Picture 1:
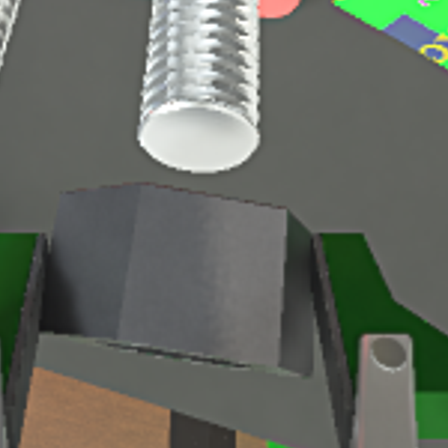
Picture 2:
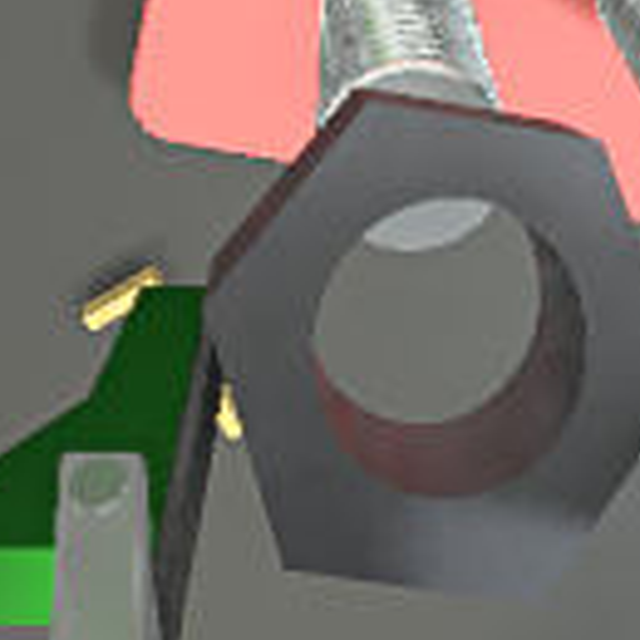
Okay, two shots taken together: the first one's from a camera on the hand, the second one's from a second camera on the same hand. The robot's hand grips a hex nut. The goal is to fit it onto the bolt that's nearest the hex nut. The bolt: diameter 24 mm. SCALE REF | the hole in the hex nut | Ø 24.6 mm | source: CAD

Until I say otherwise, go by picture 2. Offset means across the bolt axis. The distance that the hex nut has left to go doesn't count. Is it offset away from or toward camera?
Away
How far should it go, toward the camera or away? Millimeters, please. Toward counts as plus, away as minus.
+6.2 mm
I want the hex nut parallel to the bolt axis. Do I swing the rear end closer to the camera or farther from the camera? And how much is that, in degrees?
17° farther
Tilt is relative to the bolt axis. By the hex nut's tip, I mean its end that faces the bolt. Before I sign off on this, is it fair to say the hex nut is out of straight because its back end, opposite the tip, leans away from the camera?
No
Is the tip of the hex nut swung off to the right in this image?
No.
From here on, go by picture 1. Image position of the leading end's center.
(191, 215)
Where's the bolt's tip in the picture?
(197, 140)
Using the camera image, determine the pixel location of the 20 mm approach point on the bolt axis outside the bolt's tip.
(191, 244)
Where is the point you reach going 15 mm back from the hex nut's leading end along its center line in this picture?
(178, 315)
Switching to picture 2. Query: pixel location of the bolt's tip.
(412, 159)
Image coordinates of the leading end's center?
(423, 293)
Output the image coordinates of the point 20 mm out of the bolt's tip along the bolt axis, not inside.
(421, 245)
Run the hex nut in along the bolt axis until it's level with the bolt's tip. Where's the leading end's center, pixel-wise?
(415, 210)
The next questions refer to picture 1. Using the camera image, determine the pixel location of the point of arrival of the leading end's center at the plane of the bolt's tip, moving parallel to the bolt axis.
(196, 121)
